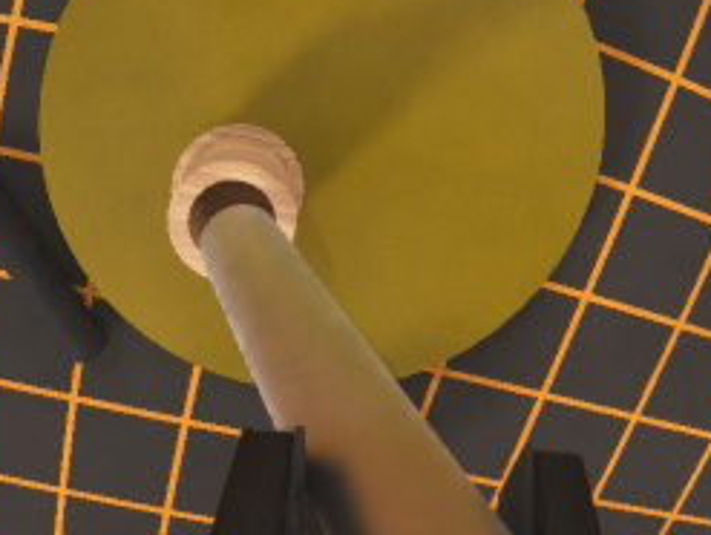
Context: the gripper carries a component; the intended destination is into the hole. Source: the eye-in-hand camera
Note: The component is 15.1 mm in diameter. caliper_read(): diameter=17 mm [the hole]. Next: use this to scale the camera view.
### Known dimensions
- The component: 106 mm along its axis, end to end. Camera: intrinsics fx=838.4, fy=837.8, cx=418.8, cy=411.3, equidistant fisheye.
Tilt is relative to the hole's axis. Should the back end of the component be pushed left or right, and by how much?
Left, 13°
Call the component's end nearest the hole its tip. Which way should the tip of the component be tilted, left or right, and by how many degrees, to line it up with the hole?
Right, 13 degrees
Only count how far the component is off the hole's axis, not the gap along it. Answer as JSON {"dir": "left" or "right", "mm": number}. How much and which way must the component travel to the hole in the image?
{"dir": "left", "mm": 2.2}
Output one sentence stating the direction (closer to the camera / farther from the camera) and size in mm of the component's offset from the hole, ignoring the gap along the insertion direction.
The component is 1.2 mm farther from the camera.
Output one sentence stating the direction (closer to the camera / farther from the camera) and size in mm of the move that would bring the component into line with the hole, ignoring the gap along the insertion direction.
Move it 1.2 mm closer to the camera.
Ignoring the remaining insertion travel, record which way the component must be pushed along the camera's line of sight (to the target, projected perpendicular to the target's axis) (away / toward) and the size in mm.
Toward, 1.2 mm
